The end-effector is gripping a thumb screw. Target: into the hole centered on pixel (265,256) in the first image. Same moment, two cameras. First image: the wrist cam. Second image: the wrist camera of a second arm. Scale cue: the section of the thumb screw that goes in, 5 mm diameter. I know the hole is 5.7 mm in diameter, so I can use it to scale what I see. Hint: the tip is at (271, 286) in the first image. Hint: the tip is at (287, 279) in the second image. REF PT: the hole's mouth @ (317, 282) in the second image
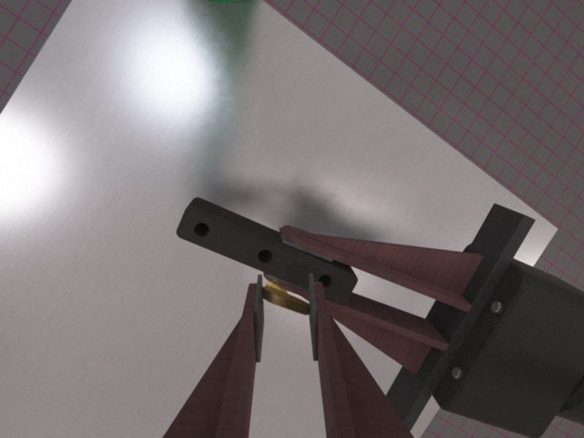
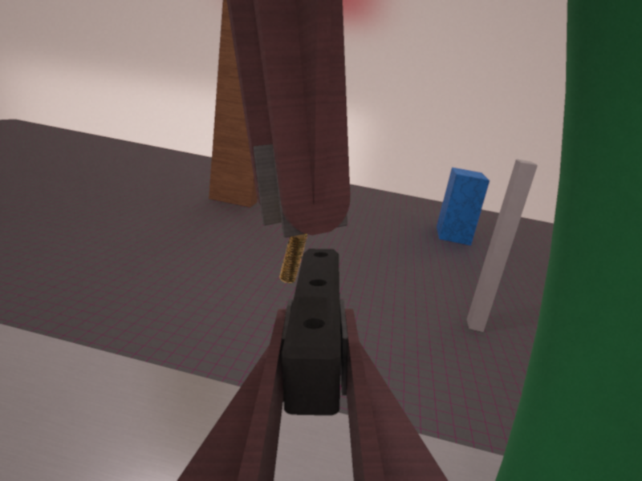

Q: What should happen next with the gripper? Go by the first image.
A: Tilt the thumb screw's rear end 12° left and 11° away from the camera, pivoting on its tip. Shift the thumb screw 2 mm left and 11 mm towards the camera. Then guide it straight in.
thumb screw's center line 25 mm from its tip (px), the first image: (288, 303)
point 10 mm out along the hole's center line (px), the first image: (265, 266)
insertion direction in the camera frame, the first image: [-0.08, -0.26, 0.96]
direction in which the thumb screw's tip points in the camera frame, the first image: [-0.27, -0.06, 0.96]
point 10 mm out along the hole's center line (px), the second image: (317, 252)
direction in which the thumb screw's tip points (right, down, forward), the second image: [-0.25, 0.88, 0.39]
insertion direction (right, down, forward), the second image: [0.00, 0.95, 0.30]
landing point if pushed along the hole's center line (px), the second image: (287, 291)
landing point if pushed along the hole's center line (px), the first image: (271, 282)
